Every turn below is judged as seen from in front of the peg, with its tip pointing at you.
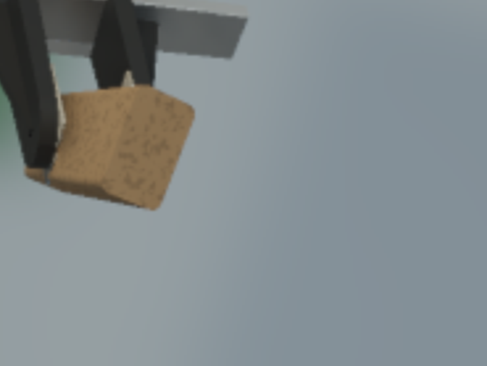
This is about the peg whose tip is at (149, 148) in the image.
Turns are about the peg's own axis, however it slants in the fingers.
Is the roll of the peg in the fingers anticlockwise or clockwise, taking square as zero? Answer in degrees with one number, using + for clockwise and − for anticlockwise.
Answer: +18
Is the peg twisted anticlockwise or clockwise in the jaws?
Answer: Clockwise
